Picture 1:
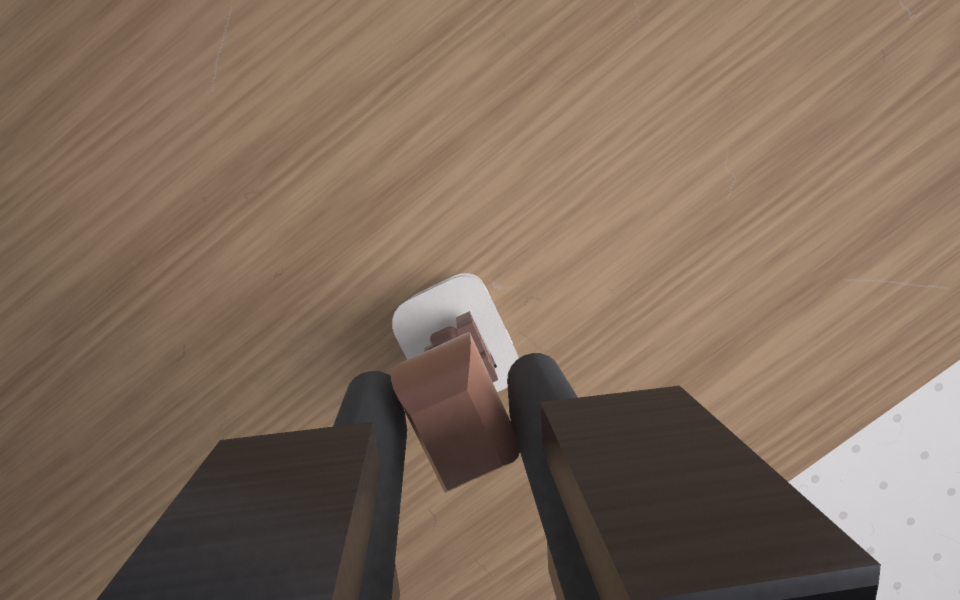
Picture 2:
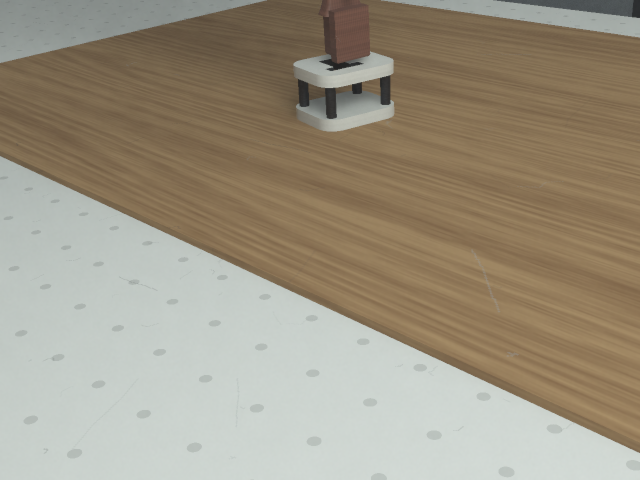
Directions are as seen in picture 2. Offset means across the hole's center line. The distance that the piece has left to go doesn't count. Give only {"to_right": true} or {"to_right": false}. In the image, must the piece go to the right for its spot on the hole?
{"to_right": false}

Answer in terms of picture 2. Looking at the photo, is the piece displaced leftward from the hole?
No

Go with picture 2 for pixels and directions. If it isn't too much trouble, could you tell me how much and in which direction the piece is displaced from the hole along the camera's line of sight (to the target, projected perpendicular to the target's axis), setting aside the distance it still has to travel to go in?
2.2 mm away from the camera

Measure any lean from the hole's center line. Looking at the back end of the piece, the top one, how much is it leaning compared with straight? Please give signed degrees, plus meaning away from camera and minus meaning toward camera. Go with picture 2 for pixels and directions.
-2°
